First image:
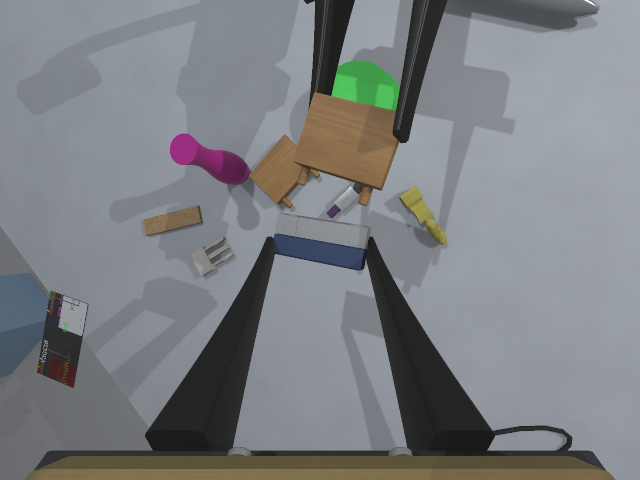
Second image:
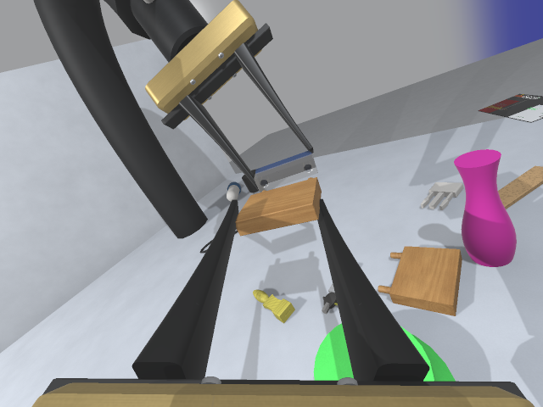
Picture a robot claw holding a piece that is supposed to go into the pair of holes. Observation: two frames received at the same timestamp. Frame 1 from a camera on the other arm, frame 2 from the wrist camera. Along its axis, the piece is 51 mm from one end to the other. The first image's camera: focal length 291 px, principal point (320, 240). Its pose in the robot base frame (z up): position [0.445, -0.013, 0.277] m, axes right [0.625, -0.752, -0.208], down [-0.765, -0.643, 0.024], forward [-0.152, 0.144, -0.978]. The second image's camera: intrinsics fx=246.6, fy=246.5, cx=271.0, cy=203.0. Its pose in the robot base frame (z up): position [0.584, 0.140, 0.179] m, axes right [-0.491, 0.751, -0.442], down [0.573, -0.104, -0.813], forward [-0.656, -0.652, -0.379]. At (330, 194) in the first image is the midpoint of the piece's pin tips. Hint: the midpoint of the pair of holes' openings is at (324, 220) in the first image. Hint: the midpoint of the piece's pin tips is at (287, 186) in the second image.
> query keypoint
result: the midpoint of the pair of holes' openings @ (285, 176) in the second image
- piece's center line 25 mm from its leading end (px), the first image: (344, 152)
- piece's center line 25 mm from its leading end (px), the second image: (281, 201)
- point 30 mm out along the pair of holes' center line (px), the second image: (287, 192)
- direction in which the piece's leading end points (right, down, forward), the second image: [0.22, -0.47, 0.86]
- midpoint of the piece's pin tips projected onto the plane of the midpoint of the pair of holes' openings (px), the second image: (286, 178)
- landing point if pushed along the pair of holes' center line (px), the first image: (325, 220)

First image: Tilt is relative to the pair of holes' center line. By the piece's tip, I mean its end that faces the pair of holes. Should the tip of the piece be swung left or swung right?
It should be swung right.

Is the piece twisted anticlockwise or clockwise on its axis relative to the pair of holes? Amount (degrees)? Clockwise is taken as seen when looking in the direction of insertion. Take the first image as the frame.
1.0 degrees anticlockwise

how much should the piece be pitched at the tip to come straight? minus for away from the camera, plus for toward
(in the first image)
+7.9°

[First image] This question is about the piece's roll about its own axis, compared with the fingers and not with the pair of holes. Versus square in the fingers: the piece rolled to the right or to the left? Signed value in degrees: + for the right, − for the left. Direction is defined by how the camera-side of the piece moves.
+20.7
